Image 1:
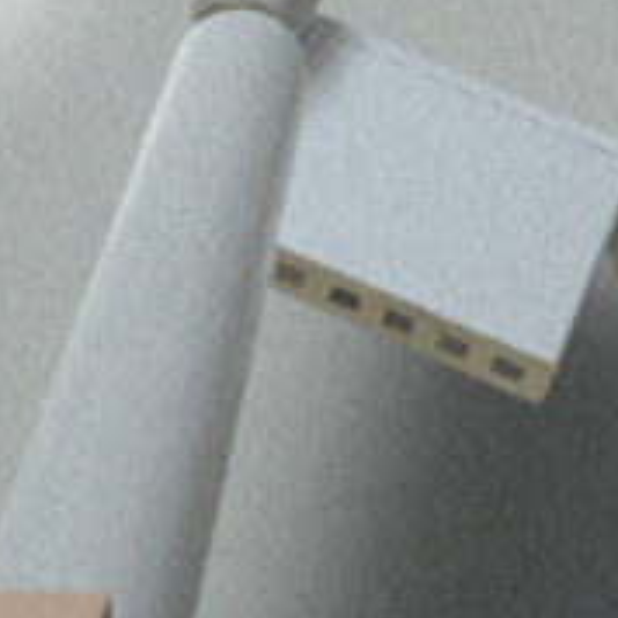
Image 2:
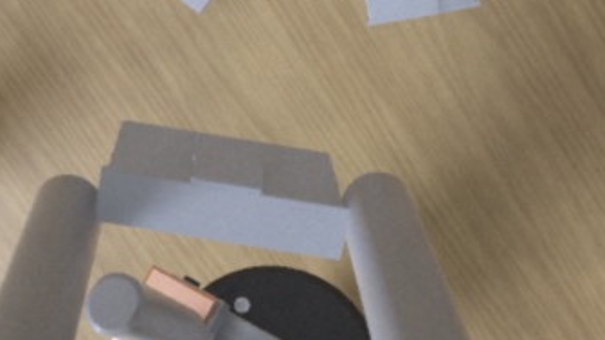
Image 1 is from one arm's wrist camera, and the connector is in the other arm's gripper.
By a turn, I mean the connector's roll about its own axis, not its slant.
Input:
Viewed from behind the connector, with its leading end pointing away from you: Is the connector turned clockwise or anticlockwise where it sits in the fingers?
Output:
Clockwise

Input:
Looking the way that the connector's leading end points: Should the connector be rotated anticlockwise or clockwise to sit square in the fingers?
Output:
Anticlockwise
